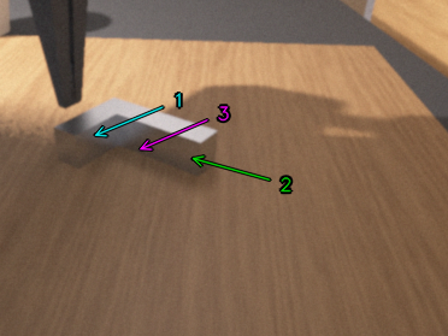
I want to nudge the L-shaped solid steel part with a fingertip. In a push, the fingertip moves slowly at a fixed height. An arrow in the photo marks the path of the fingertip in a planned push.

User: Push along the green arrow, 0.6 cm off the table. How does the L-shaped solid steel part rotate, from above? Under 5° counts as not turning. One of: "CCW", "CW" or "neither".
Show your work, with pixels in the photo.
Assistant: The push goes from (269, 179) to (193, 158).
In the photo, it goes mostly left.
The center of mass is at (133, 135). Projected to the push's height, it's at (133, 142).
The push's line passes through the center of mass.
Pushing left, through the center of mass, slides it with almost no turn.
Answer: neither
